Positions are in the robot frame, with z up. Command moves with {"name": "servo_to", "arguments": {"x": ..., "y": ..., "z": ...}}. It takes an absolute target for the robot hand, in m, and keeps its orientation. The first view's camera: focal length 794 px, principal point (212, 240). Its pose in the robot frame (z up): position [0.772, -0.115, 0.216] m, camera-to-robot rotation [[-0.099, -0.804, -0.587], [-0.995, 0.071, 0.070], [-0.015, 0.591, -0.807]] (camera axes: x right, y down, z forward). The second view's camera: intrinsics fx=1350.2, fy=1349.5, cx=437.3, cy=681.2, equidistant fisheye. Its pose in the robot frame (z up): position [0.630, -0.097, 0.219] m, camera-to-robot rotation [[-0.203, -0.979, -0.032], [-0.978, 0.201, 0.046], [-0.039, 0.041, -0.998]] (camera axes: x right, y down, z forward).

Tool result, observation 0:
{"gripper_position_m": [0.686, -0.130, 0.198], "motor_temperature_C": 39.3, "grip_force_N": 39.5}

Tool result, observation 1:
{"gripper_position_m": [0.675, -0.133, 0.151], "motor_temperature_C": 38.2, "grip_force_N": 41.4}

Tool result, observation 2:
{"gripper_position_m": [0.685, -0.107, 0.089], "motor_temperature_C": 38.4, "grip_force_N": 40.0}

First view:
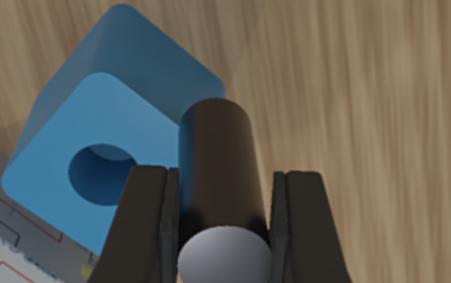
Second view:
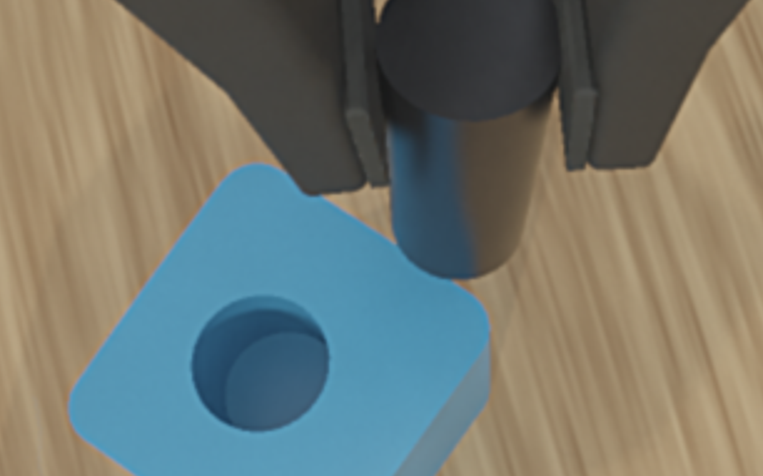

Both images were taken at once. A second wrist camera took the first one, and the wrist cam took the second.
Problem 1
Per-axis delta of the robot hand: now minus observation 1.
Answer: [0.010, 0.026, -0.062]
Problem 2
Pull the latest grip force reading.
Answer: 40.0 N
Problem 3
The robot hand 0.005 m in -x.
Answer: {"name": "servo_to", "arguments": {"x": 0.680, "y": -0.107, "z": 0.089}}
